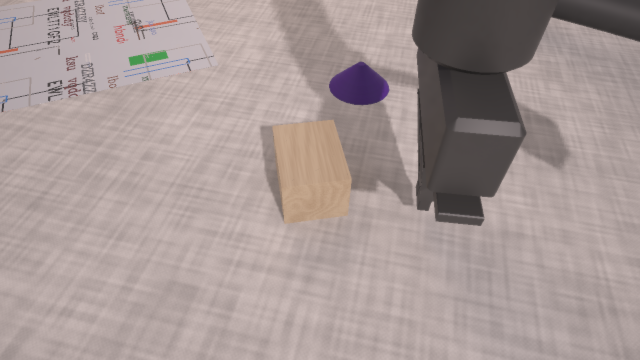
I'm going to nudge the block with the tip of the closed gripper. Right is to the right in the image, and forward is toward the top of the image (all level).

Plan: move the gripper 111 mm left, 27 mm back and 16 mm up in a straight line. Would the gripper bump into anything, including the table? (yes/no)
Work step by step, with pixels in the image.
Path of the gripper's tip: (421, 198) to (239, 215)
Height above the table: 13 mm to 29 mm
After 45 mm, a finger hits the block at (351, 179).
Answer: yes
